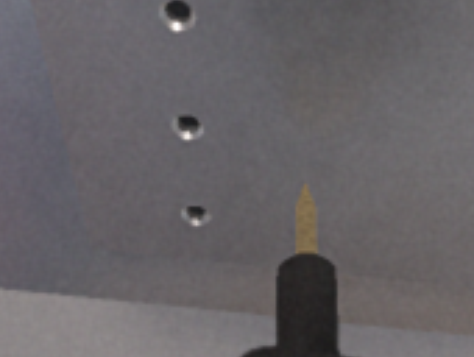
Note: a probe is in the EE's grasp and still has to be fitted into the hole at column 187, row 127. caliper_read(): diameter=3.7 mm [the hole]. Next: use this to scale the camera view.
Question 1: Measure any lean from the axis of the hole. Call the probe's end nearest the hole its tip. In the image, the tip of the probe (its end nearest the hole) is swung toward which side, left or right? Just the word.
left
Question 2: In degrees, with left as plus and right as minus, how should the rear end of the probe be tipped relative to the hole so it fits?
+6°
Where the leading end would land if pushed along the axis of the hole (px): (309, 156)
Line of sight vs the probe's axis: 47 degrees
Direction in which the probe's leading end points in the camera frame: [-0.05, -0.82, 0.56]
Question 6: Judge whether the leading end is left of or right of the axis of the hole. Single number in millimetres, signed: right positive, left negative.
19.8
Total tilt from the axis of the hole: 6 degrees
